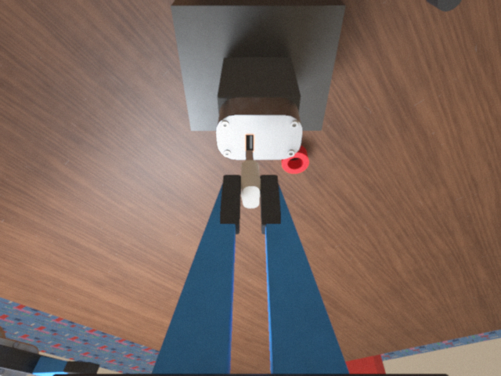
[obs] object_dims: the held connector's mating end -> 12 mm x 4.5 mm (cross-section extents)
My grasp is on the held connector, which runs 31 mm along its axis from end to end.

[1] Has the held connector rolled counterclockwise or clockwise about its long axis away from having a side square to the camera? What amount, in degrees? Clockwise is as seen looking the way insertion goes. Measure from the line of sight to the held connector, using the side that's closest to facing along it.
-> Clockwise, 2 degrees
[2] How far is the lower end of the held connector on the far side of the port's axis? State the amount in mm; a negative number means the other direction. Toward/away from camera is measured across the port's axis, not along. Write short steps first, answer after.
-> Tip at (249, 158), port at (249, 143)
Gap along the axis ≈ 19.2 mm
Pushed straight in, it lands at (249, 139)
Its miss has a component of 4.0 px toward the camera
Scale that way ≈ 1.35 px/mm
Offset = 4.0 / 1.35 = 3.0 mm
Final answer: -3.0
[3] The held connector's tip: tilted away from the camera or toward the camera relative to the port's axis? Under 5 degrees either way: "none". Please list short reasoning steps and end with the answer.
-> Tip at (249, 158)
30 mm back along its center line: (251, 196)
If it were straight, that would be at (249, 197)
The difference has a component of 1.5 px toward the camera
At about 1.43 px/mm, that's 1.5 / 1.43 = 1.0 mm
Its tail end leans asin(1.0 / 30) = 2° that way, so its tip points away from the camera
Final answer: none
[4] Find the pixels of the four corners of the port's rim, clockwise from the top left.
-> (245, 134), (253, 134), (253, 151), (245, 151)
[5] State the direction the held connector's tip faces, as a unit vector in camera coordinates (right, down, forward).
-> [-0.03, -0.67, 0.74]
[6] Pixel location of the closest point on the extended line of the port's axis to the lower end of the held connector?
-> (249, 163)
